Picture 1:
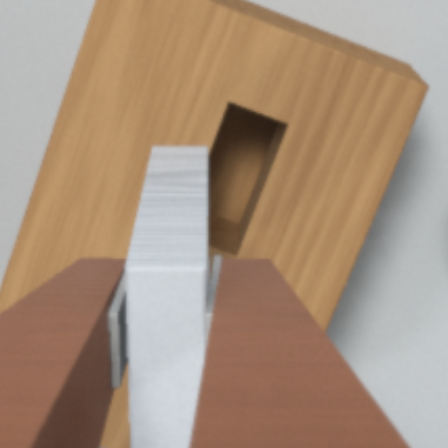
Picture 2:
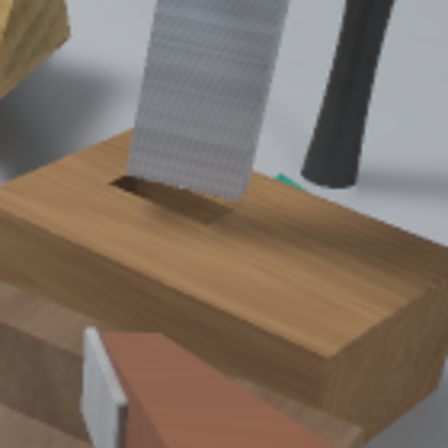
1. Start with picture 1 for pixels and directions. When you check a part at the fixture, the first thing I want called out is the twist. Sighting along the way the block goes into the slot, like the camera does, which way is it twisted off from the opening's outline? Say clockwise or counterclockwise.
counterclockwise

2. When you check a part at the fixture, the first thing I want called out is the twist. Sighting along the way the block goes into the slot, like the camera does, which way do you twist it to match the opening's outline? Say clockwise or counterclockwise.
clockwise

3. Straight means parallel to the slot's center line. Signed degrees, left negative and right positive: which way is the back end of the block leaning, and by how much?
+2°

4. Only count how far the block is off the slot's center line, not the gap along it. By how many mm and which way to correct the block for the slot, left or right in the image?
8 mm right

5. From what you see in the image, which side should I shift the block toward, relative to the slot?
The right

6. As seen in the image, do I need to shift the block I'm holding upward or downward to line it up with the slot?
upward

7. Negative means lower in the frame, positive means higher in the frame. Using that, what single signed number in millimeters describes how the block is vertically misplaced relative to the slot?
-4 mm
